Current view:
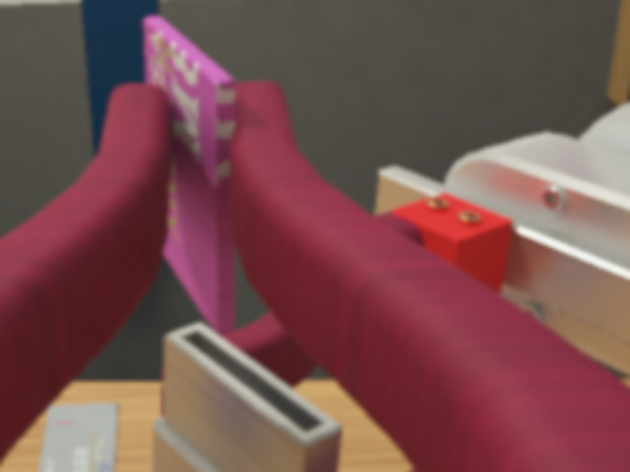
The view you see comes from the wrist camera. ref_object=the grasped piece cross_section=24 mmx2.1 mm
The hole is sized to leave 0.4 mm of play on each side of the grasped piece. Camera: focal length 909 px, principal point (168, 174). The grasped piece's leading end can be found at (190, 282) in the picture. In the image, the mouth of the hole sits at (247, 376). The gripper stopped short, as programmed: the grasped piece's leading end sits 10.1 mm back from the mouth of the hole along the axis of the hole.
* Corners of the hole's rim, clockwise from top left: (180, 335), (198, 329), (324, 422), (305, 431)
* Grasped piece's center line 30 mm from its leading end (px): (185, 62)
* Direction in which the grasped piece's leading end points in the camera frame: [0.03, 0.89, 0.45]
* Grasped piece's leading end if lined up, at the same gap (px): (251, 306)
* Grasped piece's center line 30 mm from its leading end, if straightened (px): (197, 55)
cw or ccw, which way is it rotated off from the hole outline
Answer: cw
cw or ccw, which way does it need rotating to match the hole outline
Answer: ccw
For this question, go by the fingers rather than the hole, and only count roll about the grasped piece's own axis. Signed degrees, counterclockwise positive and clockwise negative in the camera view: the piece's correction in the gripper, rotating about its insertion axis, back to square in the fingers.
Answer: -20°
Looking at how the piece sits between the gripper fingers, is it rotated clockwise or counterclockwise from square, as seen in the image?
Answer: Counterclockwise
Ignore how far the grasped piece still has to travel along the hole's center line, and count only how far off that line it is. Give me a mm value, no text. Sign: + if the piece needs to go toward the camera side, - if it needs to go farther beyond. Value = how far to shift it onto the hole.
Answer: 5.2
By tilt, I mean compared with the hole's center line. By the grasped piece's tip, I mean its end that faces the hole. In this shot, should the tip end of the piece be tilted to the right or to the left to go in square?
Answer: It should be tilted to the left.
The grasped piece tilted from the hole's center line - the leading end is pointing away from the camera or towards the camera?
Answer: Away
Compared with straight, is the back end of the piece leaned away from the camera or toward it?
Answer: Toward the camera
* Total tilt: 6 degrees
